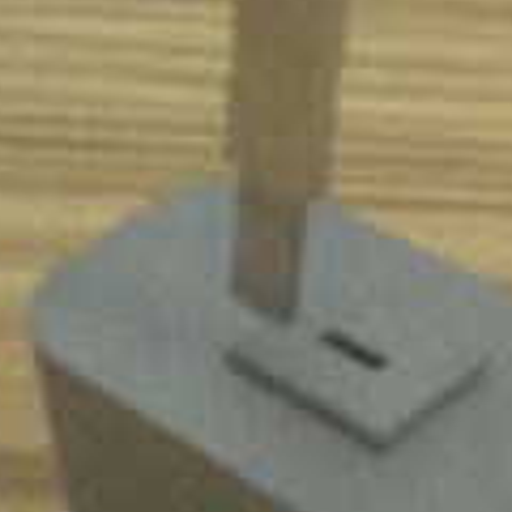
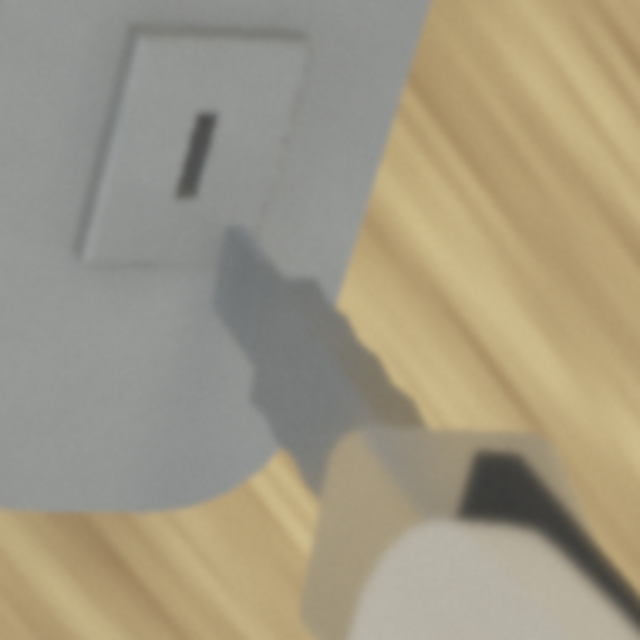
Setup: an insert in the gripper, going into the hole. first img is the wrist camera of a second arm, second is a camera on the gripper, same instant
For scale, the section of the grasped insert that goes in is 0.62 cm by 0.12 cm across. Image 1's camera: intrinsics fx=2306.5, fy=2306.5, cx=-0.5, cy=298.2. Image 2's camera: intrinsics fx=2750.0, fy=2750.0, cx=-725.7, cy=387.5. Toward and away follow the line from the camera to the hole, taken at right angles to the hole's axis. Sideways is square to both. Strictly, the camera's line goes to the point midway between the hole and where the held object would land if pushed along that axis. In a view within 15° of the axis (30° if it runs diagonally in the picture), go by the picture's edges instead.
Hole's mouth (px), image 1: (352, 349)
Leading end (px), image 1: (262, 309)
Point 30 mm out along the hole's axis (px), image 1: (320, 31)
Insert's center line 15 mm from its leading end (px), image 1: (276, 155)
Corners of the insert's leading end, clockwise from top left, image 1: (228, 294), (238, 288), (295, 323), (285, 330)
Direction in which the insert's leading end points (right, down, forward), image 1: [-0.01, 0.79, 0.61]
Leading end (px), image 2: (227, 265)
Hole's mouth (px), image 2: (197, 157)
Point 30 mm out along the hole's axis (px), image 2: (384, 382)
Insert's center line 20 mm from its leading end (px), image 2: (313, 383)
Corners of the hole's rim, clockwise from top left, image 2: (198, 114), (220, 115), (196, 200), (175, 200)
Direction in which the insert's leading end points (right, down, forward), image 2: [0.05, -0.41, 0.91]
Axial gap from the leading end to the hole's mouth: 2.5 mm
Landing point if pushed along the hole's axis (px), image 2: (213, 248)
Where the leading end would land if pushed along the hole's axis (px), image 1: (265, 333)
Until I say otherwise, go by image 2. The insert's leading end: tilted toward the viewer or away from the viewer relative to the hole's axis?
Away
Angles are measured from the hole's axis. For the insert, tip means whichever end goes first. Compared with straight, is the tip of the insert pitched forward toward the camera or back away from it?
The tip is pitched back away from the camera.
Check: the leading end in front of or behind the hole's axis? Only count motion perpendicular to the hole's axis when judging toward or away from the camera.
Behind
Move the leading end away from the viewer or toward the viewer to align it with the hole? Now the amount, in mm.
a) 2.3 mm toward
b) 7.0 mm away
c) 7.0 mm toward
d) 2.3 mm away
c
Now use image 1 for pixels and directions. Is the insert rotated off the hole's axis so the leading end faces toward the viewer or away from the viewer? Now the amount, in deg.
0.4 degrees toward
